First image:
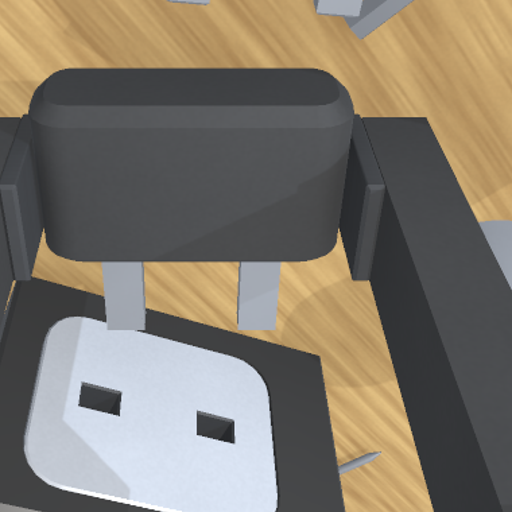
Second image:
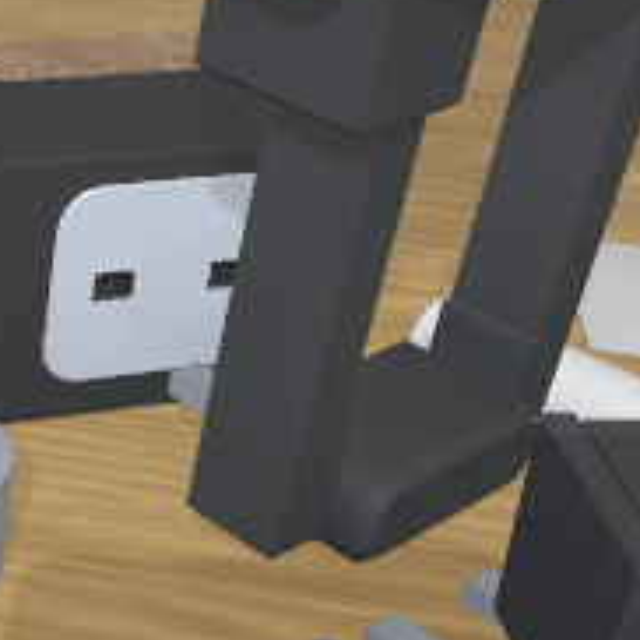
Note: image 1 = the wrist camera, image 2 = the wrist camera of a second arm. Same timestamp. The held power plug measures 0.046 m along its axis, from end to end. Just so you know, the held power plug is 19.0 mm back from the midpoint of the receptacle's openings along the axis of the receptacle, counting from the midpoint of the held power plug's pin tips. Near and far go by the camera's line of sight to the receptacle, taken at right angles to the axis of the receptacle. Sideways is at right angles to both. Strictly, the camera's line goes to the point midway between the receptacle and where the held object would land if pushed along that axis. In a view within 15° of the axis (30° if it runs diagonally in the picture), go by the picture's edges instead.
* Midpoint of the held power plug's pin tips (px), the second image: (225, 356)
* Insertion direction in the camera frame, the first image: [-0.36, 0.75, 0.55]
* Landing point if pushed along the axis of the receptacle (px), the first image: (153, 389)
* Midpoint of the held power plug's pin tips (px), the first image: (191, 323)
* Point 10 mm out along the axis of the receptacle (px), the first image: (178, 379)
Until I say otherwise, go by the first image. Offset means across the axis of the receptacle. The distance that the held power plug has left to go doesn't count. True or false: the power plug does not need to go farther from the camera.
True
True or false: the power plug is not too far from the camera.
False
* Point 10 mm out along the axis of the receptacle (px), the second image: (198, 305)
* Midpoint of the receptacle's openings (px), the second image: (171, 279)
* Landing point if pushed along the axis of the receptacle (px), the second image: (174, 304)
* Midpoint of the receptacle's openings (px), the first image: (159, 413)
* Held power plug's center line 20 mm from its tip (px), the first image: (191, 231)
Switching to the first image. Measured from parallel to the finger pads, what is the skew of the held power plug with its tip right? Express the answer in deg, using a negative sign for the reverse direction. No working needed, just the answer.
0.0
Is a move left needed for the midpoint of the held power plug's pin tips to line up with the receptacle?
No
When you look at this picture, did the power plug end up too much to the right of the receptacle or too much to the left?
left
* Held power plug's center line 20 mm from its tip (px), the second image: (321, 410)
